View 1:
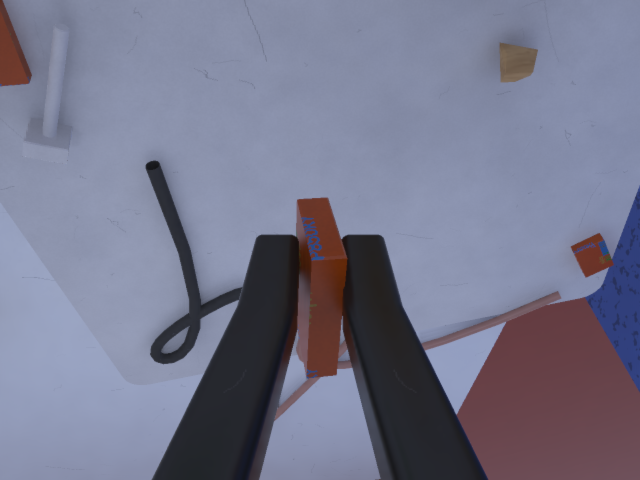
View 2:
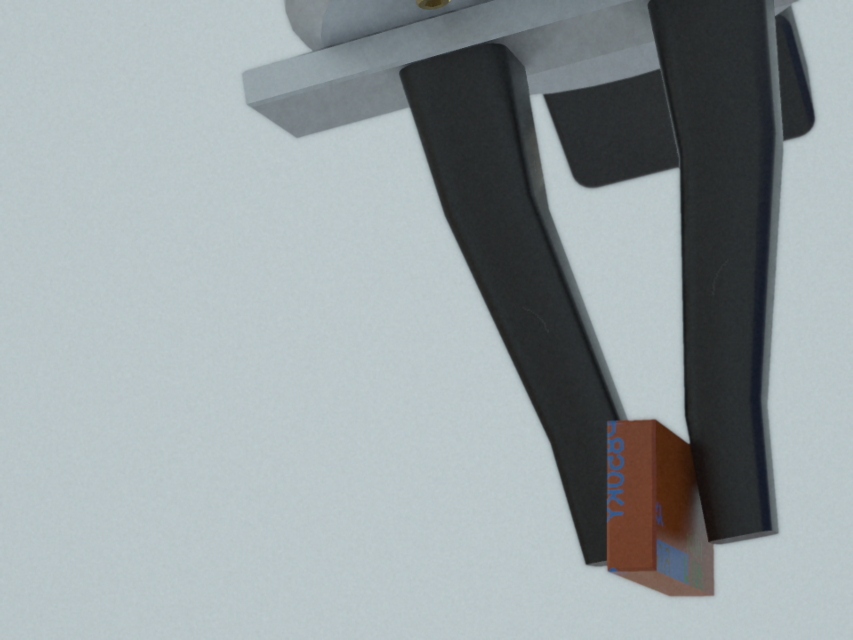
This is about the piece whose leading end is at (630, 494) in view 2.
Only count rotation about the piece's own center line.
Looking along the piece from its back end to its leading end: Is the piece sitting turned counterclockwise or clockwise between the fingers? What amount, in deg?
10 deg counterclockwise
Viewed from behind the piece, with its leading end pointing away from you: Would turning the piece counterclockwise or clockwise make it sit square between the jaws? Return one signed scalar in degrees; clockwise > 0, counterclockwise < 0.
+10
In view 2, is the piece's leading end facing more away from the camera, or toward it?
toward
